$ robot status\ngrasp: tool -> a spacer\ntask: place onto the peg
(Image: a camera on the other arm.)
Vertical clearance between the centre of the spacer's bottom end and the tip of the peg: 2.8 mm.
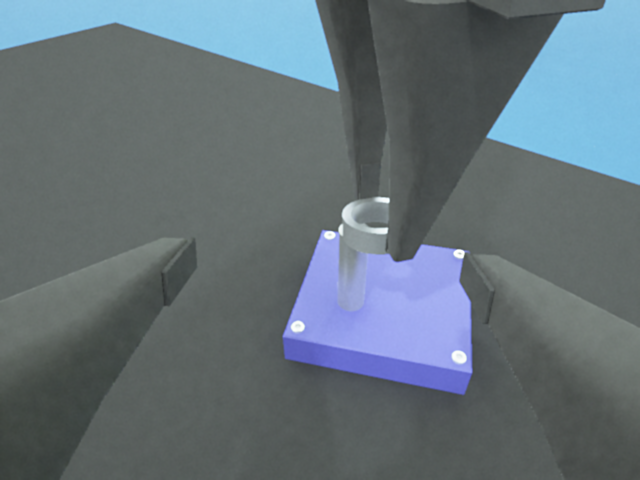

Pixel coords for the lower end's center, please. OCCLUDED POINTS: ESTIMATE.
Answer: (377, 235)

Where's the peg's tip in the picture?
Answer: (354, 230)

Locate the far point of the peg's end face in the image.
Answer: (355, 220)

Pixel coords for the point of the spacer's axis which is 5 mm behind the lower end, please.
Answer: (377, 225)

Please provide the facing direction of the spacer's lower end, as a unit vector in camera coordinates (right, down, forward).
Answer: [0.03, 0.84, 0.55]

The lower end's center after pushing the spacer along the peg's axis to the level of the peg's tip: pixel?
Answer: (376, 240)

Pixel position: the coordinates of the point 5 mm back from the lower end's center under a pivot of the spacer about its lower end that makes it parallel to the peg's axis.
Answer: (378, 225)

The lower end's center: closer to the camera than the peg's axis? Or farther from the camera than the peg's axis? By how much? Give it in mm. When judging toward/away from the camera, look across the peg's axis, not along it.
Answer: Closer, 5.9 mm

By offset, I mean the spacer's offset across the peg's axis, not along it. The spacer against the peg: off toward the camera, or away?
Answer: toward the camera

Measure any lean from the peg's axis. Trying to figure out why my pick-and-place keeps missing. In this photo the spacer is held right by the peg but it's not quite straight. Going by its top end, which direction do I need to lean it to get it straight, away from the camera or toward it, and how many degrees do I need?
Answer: Toward the camera, 7°

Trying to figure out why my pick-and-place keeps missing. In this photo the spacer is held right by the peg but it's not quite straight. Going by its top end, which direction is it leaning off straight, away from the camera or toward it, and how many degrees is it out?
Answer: Away from the camera, 7°

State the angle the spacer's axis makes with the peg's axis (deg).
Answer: 7°
